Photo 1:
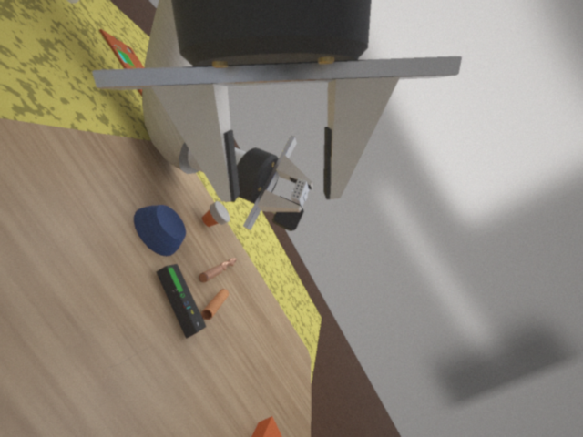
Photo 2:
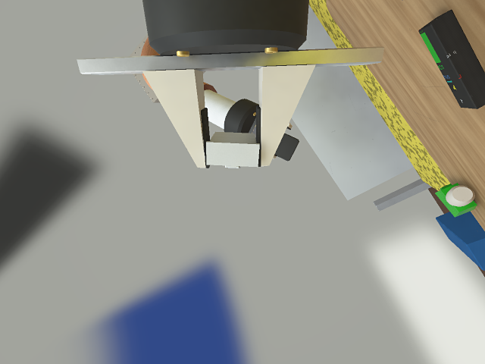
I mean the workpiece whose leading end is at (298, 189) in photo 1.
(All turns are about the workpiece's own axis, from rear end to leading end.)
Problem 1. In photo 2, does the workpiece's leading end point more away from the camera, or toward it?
away
